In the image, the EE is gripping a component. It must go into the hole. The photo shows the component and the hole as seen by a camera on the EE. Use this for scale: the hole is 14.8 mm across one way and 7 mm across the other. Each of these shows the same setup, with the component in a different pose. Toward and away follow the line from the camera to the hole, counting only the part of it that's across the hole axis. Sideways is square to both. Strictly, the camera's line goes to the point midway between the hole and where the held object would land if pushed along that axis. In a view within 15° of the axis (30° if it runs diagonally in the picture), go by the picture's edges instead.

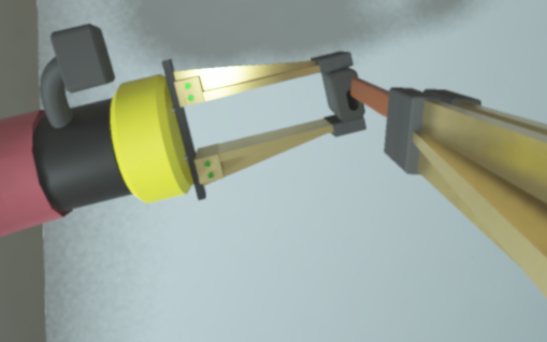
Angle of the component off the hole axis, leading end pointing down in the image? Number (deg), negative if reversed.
0
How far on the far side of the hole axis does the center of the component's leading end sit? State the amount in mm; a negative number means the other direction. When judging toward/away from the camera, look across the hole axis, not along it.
-8.8
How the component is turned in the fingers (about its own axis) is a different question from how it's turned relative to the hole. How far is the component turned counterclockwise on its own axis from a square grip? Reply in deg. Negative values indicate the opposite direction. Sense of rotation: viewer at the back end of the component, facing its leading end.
0
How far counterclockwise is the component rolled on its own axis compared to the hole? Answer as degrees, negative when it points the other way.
-16
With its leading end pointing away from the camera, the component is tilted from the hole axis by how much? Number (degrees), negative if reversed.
0
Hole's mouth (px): [352, 100]
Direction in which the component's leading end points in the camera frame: [0.02, -0.12, 0.99]

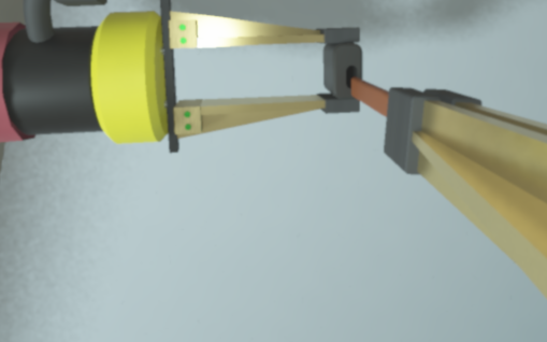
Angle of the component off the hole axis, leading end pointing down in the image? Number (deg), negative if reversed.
0
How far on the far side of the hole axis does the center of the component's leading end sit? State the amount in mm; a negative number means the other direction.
+3.2
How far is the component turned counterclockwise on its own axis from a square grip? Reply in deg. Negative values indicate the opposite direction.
+5
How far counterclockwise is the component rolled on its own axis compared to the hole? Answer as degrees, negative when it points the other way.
+1
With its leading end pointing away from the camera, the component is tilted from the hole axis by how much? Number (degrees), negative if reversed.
0
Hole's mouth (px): [351, 77]
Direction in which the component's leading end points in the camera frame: [0.02, -0.12, 0.99]

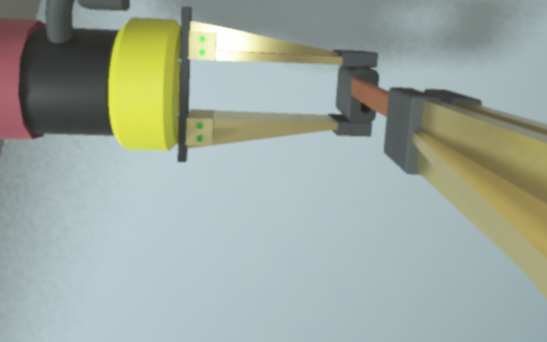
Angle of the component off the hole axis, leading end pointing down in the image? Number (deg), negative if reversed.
0
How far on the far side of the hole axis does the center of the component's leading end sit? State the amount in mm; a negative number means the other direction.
-12.3
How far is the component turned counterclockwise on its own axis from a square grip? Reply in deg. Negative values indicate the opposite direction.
+6
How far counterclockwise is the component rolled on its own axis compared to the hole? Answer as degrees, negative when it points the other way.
+6
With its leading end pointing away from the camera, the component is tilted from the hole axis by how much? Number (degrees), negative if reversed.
0
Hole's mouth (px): [366, 102]
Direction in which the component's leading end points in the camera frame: [0.02, -0.12, 0.99]

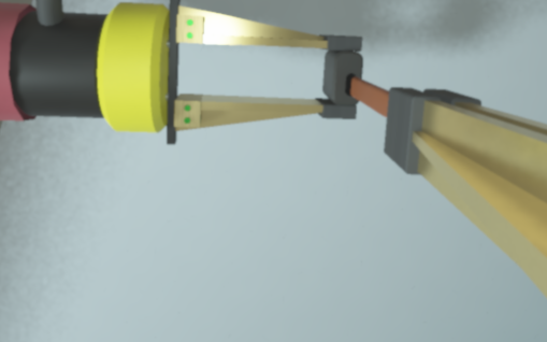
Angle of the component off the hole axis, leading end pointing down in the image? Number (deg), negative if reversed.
0
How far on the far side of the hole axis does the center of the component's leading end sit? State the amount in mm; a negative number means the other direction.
0.0
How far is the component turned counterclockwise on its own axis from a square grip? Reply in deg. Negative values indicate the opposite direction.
0
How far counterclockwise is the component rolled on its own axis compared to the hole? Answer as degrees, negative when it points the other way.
0
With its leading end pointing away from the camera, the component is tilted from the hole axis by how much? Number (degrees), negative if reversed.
0
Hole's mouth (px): [351, 84]
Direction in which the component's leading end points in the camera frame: [0.02, -0.12, 0.99]

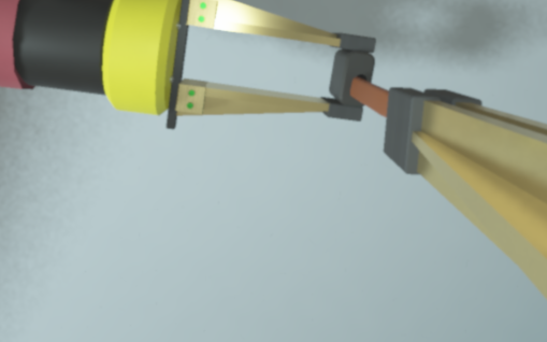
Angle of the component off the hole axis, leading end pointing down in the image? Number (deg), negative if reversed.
0
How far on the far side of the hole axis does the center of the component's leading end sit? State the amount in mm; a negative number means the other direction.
-4.0
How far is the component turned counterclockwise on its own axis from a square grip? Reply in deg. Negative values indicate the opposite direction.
-8
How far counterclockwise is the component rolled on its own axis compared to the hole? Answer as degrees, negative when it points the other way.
-2
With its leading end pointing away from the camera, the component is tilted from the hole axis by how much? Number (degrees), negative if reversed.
0
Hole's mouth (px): [360, 85]
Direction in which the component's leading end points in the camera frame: [0.02, -0.12, 0.99]

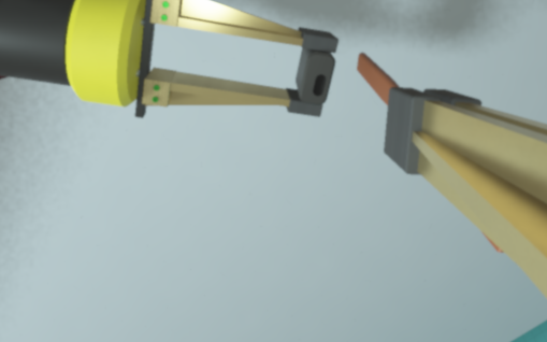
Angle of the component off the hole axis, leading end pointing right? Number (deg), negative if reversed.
0
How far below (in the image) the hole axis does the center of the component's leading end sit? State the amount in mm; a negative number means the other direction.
-18.1
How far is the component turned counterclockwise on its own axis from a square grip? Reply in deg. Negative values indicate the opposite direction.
0
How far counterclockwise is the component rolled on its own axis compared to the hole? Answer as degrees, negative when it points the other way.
+7
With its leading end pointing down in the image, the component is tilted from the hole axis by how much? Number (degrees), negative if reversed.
0
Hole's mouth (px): [319, 85]
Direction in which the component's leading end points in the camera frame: [0.05, -0.28, 0.96]

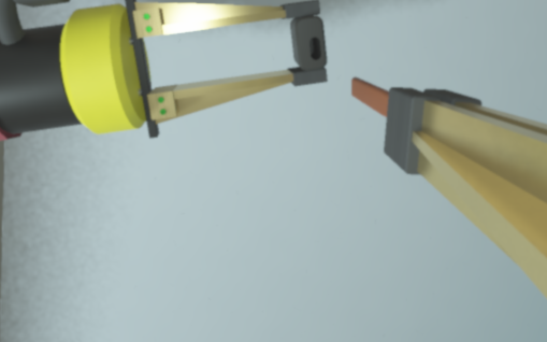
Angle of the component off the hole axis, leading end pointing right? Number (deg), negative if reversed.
0
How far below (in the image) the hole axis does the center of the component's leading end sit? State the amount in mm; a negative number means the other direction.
+22.3
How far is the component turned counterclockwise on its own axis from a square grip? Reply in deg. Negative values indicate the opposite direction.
+4
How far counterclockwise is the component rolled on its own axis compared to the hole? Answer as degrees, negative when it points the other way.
-7
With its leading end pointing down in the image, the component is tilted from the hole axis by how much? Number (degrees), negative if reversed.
+2
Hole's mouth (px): [315, 48]
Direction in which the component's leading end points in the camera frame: [0.02, -0.12, 0.99]

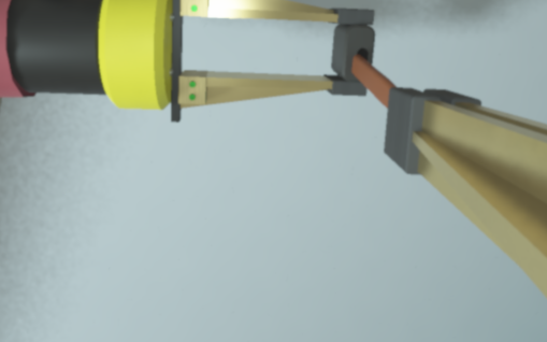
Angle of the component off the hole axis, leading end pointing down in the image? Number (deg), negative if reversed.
-6
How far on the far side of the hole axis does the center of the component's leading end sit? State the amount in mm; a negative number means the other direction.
-3.3
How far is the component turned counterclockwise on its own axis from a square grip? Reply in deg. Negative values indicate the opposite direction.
0
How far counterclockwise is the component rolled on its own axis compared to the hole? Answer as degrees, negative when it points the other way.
0
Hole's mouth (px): [362, 59]
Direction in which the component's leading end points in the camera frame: [0.02, -0.27, 0.96]
